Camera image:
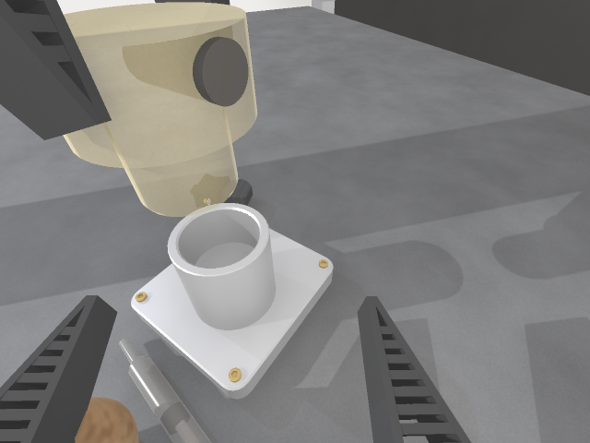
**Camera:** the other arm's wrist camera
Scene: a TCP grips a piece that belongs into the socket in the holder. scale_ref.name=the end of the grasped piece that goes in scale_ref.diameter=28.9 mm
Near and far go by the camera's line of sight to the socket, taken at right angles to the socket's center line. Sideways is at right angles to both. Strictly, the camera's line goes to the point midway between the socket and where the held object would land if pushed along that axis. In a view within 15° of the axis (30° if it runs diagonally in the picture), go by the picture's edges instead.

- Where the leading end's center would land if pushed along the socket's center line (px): [210, 246]
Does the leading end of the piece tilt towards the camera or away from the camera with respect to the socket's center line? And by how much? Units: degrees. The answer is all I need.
0 deg
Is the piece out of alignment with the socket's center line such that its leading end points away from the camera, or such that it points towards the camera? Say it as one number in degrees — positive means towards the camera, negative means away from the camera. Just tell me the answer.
0
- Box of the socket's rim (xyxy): [177, 208, 259, 266]
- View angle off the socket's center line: 46 deg
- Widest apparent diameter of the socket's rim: 83 px
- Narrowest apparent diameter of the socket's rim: 56 px
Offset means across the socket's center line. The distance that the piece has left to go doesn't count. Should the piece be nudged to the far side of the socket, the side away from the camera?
Yes
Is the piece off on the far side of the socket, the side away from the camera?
No
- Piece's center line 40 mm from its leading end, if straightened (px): [142, 33]
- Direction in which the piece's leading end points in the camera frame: [0.03, 0.72, 0.69]
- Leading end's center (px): [191, 186]
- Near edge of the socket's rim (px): [228, 263]
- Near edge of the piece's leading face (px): [198, 213]
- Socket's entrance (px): [219, 234]
